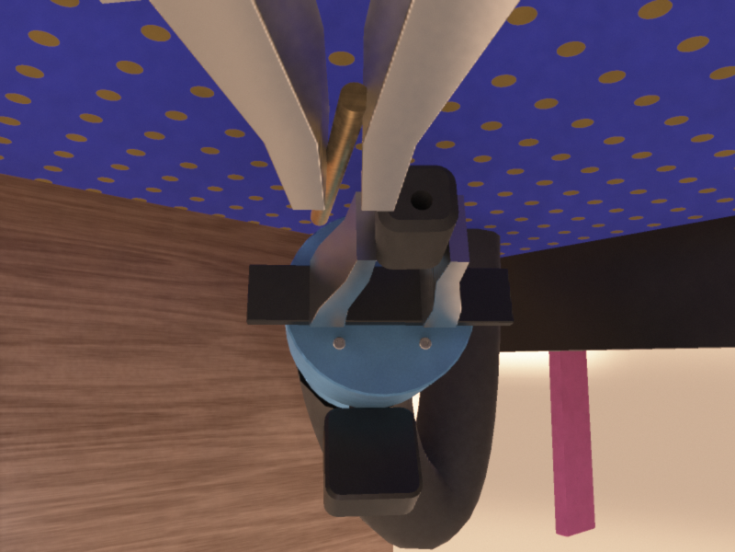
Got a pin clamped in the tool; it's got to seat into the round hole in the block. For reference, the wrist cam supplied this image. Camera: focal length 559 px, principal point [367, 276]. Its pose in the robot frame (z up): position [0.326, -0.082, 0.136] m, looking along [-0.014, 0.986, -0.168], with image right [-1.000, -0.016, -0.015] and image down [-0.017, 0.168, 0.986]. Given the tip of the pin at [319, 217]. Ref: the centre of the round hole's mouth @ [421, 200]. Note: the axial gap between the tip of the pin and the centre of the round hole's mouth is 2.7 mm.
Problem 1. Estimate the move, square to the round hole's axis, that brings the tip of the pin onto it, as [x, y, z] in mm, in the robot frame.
[-25.4, 1.1, -6.4]

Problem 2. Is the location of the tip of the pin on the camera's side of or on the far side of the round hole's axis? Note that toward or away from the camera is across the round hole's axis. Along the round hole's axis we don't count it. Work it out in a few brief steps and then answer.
Leading end at [319, 217], round hole at [421, 200]
Gap along the axis ≈ 2.7 mm
Pushed straight in, it lands at [320, 221]
Its miss has a component of 27.2 px towards the camera
Scale that way ≈ 3.61 px/mm
Offset = 27.2 / 3.61 = 7.5 mm
Final answer: camera's side

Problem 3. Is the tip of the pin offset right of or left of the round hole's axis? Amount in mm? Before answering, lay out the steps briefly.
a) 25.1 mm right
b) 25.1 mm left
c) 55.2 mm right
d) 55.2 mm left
Leading end at [319, 217], round hole at [421, 200]
Gap along the axis ≈ 2.7 mm
Pushed straight in, it lands at [320, 221]
Its miss has a component of 100.3 px left
Scale that way ≈ 3.99 px/mm
Offset = 100.3 / 3.99 = 25.1 mm
Final answer: b

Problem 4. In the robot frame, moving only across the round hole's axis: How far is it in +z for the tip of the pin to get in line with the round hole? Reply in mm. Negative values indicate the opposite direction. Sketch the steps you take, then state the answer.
Move right ≈ 25.2 mm, along [-1.00, -0.01, 0.04]
Move away from the camera ≈ 7.5 mm, along [-0.04, 0.17, -0.98]
z: 25.2 × 0.04 + 7.5 × -0.98 = -6.3 mm
Final answer: -6.3

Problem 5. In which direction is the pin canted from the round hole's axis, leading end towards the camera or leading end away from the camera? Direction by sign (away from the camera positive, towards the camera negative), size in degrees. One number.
9

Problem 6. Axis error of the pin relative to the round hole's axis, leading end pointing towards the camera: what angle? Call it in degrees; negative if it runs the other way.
-9

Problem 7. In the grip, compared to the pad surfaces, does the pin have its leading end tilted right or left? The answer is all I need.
left

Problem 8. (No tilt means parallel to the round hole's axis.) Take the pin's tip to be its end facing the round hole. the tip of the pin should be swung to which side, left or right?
right

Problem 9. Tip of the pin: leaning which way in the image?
Left

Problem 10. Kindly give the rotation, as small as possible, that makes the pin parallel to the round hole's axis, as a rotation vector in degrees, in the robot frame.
[10, -1, 8]

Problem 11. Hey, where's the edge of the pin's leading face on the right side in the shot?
[328, 217]

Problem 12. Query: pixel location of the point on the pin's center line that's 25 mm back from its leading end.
[329, 183]

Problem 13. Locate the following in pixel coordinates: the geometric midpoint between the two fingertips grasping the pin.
[344, 156]

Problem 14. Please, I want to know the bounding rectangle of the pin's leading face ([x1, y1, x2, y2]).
[310, 208, 328, 225]

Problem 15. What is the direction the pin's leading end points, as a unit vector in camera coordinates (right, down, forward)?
[-0.16, 0.16, 0.97]

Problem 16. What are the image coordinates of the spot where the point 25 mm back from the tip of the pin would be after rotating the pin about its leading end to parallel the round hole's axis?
[311, 163]
